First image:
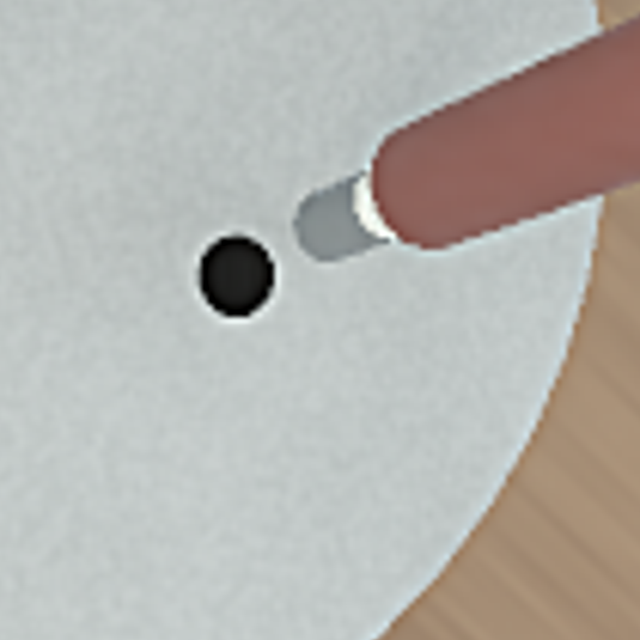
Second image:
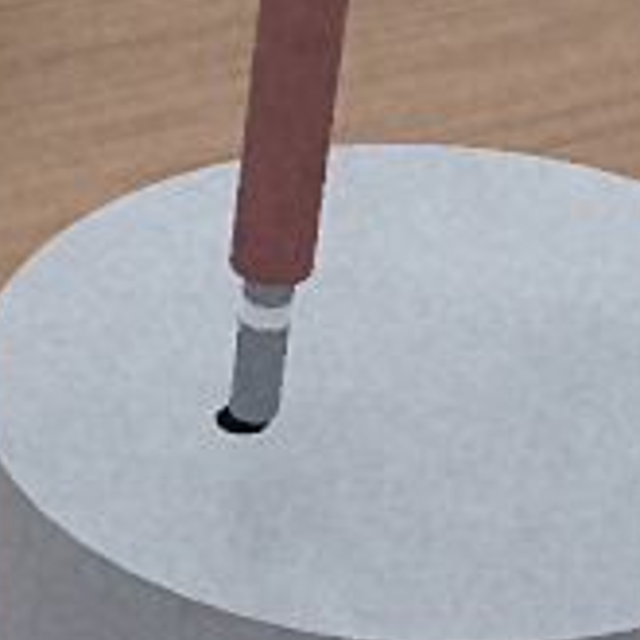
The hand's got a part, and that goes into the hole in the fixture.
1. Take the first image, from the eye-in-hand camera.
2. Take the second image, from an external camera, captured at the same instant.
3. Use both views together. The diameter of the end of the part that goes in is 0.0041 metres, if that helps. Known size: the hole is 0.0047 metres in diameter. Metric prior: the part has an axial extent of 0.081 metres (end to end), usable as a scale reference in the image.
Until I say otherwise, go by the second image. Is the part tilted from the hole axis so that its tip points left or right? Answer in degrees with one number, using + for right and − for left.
-4
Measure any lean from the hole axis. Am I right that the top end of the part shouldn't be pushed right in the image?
Yes
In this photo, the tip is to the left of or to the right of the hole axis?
Right
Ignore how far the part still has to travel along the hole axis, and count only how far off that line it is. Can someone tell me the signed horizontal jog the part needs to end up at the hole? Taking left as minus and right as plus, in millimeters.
-0.9 mm
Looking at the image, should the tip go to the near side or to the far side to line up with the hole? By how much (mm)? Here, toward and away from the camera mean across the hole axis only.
Far side, 4.5 mm
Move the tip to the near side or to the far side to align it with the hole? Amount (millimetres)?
Far side, 4.5 mm
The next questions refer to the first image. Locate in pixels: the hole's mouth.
[236, 276]
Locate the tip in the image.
[326, 226]
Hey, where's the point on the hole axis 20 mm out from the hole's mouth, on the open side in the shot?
[381, 253]
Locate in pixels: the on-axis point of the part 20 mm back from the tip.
[480, 164]
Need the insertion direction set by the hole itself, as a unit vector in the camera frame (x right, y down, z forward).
[-0.48, 0.20, 0.85]
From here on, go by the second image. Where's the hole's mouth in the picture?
[242, 419]
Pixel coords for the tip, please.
[253, 409]
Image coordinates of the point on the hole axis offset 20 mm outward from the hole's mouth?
[247, 208]
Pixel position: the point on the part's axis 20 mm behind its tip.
[279, 197]
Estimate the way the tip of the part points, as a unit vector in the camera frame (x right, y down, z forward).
[-0.08, 0.80, 0.59]
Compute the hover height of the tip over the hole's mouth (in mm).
4.0 mm
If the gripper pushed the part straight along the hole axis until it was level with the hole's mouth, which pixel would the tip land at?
[252, 450]
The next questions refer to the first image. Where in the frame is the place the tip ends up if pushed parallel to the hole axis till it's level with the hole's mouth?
[299, 231]
